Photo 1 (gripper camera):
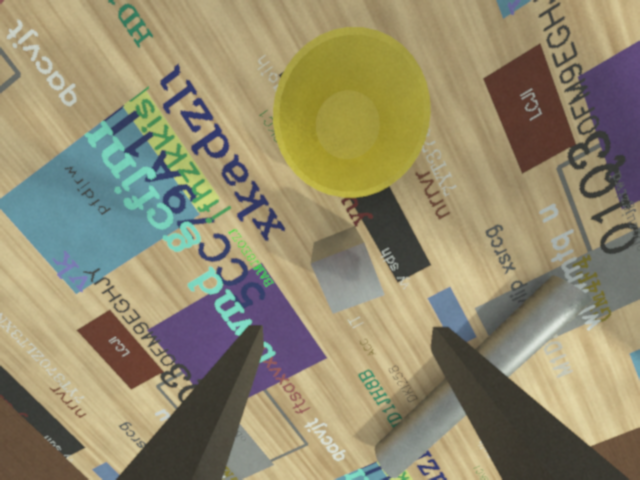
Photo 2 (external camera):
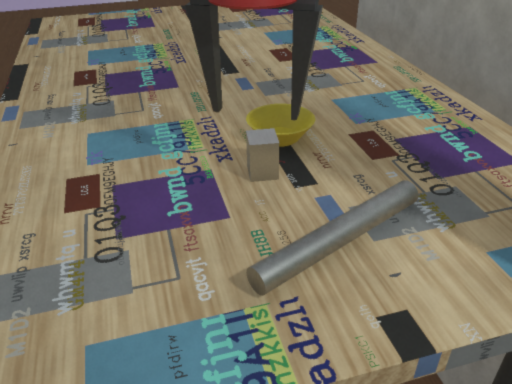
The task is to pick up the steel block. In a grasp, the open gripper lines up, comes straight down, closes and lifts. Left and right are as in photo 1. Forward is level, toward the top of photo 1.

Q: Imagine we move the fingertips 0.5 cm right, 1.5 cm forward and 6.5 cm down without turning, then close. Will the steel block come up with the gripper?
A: Yes.

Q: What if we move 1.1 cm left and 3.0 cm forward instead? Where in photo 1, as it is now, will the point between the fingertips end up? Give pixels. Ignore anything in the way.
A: (323, 272)

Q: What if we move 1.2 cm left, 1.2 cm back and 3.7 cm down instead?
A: (320, 316)
